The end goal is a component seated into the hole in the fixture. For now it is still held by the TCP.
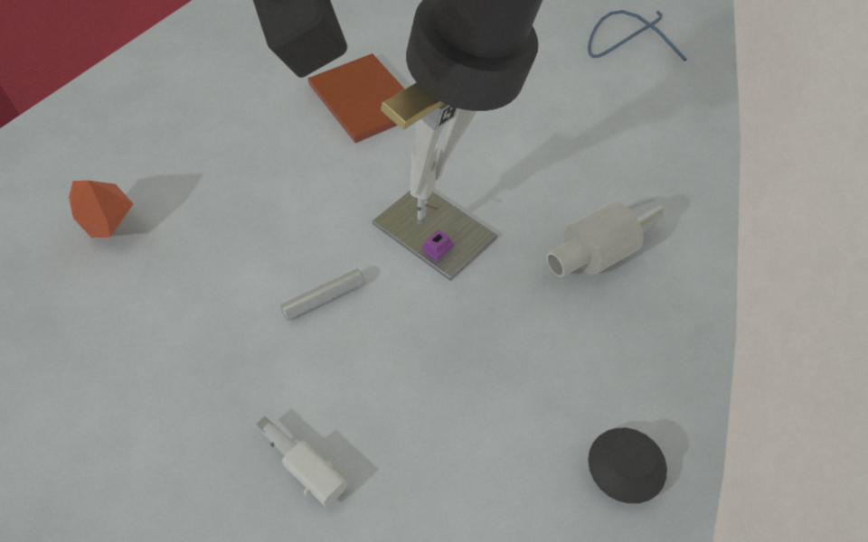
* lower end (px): (421, 220)
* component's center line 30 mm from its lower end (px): (422, 188)
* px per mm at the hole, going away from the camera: 1.1
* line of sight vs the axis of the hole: 39 degrees
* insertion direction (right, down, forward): [0.01, 0.59, 0.81]
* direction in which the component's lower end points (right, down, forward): [-0.05, 0.64, 0.77]
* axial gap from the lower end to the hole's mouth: 12.3 mm
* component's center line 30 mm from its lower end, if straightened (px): (420, 190)
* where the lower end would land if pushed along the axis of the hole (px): (421, 232)
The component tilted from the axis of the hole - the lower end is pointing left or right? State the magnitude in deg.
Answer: left, 3 degrees
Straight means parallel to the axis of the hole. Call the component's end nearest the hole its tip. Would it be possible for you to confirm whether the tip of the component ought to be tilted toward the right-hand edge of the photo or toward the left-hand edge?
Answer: It ought to be tilted toward the right-hand edge.
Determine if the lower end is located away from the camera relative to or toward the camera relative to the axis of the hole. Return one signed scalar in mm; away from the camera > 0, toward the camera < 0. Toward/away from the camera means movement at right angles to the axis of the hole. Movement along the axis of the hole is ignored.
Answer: 5.8
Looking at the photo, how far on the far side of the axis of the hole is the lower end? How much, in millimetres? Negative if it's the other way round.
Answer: 5.8
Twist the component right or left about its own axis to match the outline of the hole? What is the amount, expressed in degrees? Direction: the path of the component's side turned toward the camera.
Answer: Unclear from this view: somewhere between 26 degrees left and 4 degrees right. I'd look again from closer, or from another side.
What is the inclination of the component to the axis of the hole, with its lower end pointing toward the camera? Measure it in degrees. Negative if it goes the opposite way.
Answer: 4
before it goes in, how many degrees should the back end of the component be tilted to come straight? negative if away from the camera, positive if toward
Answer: +4°
